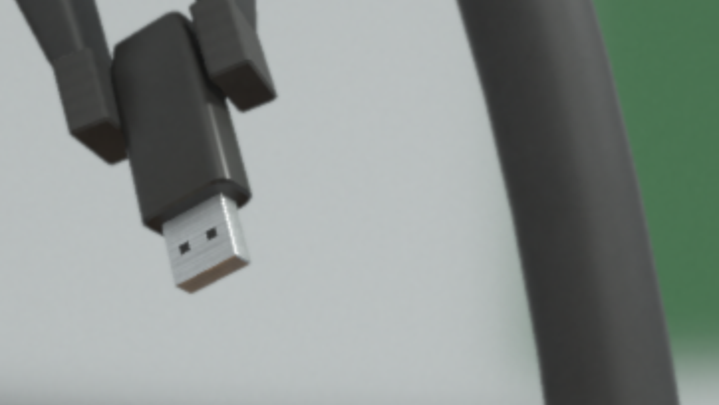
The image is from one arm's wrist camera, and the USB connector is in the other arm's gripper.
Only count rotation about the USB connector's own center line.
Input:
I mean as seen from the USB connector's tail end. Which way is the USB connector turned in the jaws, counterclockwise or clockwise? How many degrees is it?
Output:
clockwise, 11.9°
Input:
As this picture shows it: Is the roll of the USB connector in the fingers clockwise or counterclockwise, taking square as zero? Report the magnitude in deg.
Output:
counterclockwise, 11.9°
